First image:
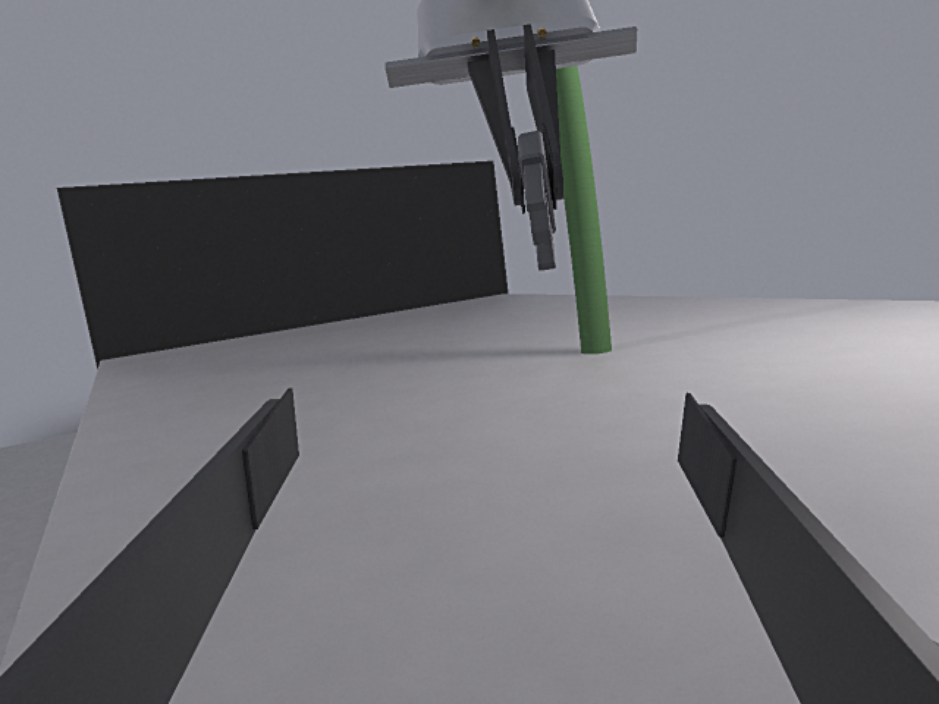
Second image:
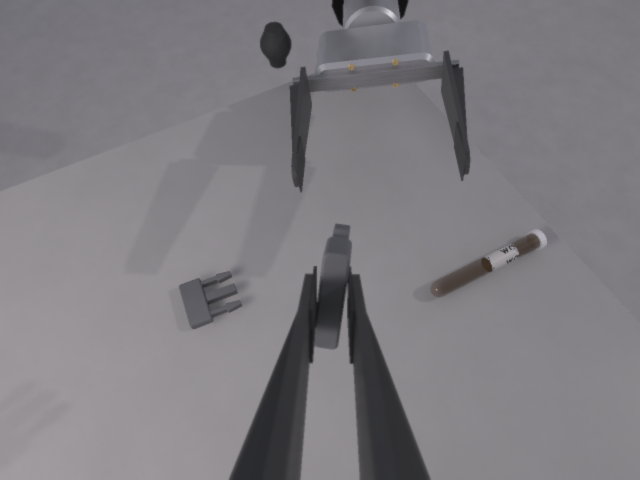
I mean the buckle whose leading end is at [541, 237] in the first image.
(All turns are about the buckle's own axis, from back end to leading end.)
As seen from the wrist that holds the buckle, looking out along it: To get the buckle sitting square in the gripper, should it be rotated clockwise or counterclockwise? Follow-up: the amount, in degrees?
counterclockwise, 6°

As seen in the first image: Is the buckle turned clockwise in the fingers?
no

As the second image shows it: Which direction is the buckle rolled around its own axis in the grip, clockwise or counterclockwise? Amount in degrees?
clockwise, 6°

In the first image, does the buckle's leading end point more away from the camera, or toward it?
toward

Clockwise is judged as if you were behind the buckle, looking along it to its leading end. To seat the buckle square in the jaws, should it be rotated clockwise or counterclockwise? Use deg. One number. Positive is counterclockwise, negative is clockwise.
6
